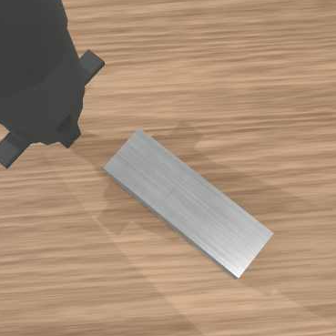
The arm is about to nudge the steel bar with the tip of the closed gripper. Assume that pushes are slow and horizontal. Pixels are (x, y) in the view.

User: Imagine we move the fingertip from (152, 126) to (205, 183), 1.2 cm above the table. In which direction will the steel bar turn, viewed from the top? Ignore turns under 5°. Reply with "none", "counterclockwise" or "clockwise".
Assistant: none
